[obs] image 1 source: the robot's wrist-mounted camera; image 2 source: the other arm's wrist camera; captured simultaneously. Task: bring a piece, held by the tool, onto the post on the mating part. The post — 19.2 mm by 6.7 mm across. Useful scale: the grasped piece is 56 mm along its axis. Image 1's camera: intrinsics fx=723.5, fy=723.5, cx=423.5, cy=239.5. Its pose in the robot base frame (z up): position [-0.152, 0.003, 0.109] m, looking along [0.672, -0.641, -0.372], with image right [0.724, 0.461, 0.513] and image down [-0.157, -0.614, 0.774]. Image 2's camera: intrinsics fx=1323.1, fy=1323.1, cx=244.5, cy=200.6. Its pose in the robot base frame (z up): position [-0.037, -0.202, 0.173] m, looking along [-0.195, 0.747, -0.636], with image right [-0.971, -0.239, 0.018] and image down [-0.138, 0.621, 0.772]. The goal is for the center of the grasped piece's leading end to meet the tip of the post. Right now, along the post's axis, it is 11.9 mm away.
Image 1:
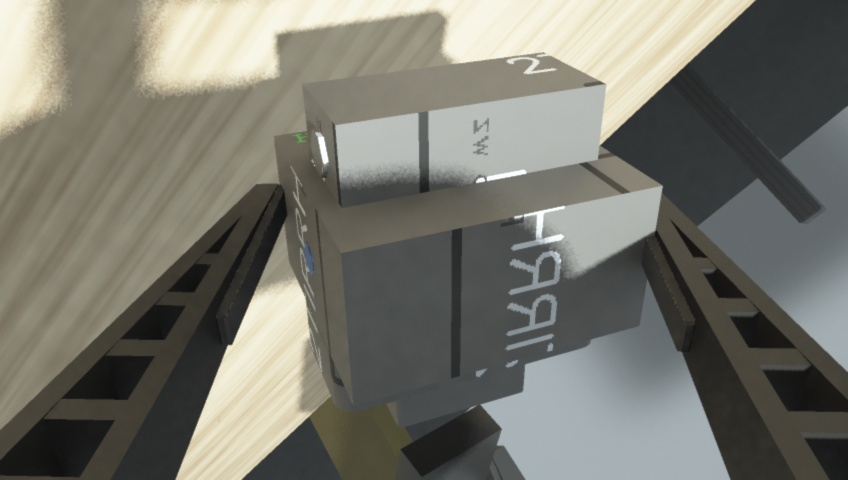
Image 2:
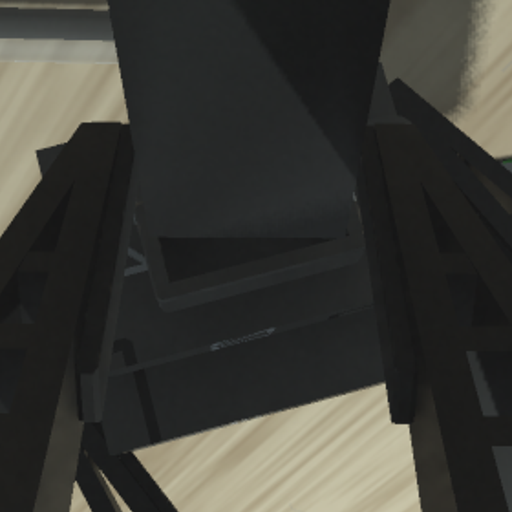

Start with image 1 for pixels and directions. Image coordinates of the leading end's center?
(450, 390)
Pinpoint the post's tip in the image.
(452, 438)
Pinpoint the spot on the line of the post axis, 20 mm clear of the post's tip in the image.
(469, 370)
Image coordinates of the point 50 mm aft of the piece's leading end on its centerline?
(452, 125)
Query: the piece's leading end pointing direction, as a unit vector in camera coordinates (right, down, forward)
[0.01, 0.86, 0.50]
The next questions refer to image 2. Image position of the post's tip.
(247, 206)
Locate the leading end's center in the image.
(250, 225)
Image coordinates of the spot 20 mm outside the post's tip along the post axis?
(247, 275)
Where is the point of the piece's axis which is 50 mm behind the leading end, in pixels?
(247, 281)
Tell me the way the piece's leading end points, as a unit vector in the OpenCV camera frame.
[0.00, -0.18, -0.98]
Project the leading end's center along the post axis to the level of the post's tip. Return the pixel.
(251, 180)
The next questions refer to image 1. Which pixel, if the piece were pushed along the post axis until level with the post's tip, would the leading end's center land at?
(441, 428)
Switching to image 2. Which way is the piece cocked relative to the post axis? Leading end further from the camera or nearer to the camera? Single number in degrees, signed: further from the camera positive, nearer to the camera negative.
-13
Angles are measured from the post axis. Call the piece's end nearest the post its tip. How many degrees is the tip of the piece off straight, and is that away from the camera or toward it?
13°, toward the camera
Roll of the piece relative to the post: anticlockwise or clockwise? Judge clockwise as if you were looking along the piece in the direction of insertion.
Clockwise
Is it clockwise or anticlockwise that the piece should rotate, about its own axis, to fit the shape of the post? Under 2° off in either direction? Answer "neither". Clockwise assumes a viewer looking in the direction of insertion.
Anticlockwise
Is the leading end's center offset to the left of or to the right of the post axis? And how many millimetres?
0 mm
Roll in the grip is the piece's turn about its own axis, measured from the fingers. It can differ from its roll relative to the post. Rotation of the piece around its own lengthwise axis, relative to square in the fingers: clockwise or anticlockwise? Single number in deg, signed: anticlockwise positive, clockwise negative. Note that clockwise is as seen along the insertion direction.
24
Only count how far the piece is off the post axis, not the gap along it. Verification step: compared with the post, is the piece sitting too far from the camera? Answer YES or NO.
YES
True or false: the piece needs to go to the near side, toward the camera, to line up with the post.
True
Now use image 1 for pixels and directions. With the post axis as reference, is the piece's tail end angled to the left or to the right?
Left
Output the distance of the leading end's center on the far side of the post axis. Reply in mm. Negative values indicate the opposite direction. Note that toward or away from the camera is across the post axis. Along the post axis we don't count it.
2
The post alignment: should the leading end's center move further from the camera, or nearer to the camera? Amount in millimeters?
Nearer, 2 mm
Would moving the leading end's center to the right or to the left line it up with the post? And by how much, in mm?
Right, 2 mm
